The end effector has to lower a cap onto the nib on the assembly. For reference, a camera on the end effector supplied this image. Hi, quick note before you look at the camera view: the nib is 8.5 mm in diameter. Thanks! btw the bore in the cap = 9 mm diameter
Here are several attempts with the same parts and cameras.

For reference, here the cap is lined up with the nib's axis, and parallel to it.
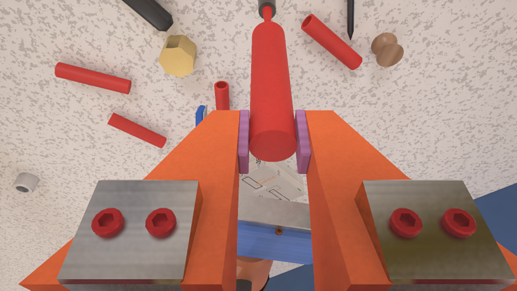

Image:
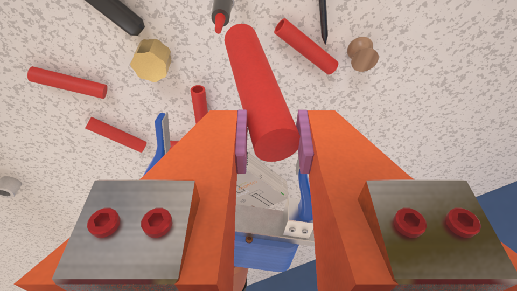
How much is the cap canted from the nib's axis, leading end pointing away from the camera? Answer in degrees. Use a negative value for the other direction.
3
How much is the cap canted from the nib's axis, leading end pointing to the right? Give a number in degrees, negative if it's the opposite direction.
-12
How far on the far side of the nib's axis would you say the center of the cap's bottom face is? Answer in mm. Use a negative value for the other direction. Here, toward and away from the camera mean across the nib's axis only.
-2.0
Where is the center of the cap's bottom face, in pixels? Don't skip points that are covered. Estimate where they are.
[240, 39]

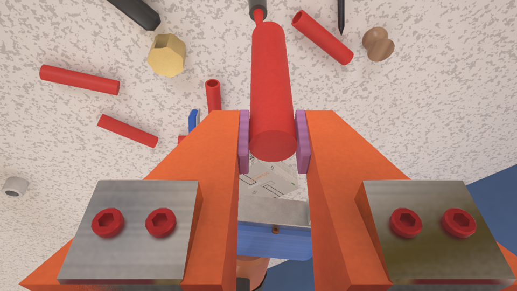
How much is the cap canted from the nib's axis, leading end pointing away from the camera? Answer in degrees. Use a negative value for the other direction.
2
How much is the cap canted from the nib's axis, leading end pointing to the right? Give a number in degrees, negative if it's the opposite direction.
2
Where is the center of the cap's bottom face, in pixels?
[268, 36]

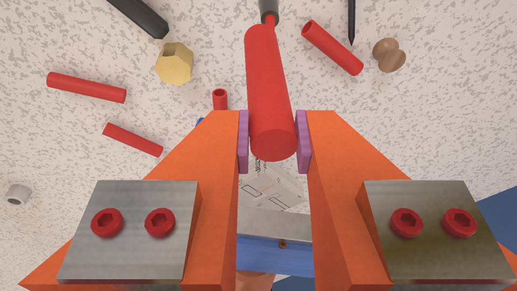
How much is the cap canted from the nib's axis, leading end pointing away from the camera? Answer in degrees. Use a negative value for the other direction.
1
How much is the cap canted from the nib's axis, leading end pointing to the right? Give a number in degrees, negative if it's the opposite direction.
-2
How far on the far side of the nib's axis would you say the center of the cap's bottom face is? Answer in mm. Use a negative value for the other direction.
1.1
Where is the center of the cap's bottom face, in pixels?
[260, 39]

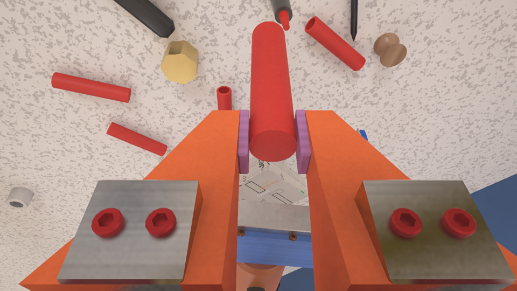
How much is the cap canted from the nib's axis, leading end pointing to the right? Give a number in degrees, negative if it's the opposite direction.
3
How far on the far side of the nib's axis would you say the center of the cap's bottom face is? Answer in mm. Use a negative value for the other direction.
-1.8
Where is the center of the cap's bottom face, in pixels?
[268, 36]

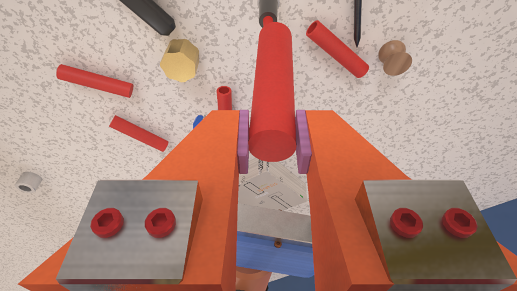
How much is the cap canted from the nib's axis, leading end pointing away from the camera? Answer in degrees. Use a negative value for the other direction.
1
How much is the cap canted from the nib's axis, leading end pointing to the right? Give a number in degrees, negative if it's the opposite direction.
1
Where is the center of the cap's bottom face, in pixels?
[275, 37]
